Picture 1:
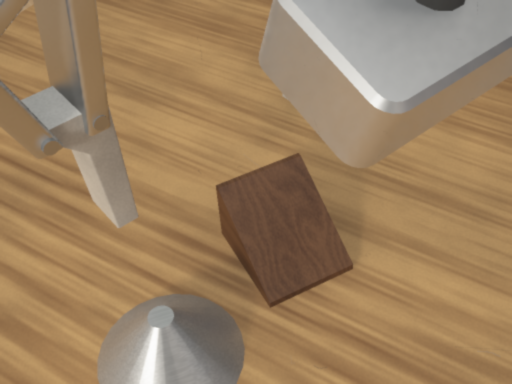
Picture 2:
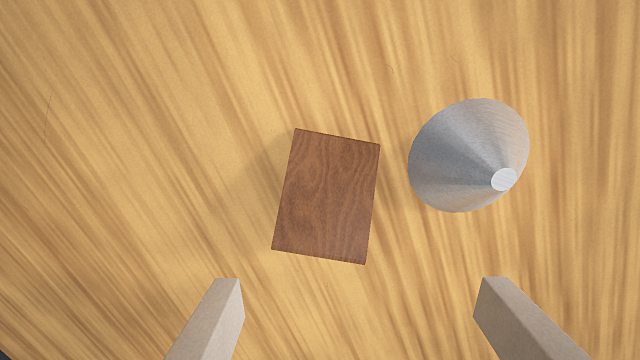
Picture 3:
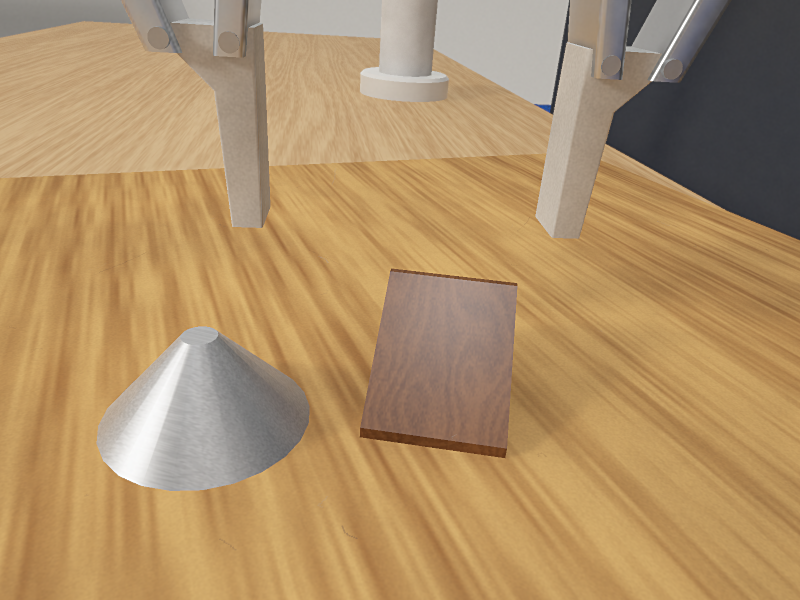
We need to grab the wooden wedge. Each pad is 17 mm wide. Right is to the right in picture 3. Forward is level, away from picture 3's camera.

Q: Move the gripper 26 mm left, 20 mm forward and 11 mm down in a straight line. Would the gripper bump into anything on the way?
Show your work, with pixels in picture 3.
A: Path of the gripper's tip: (407, 221) to (320, 229)
Height above the table: 41 mm to 29 mm
Nothing is in the way.
Answer: No.
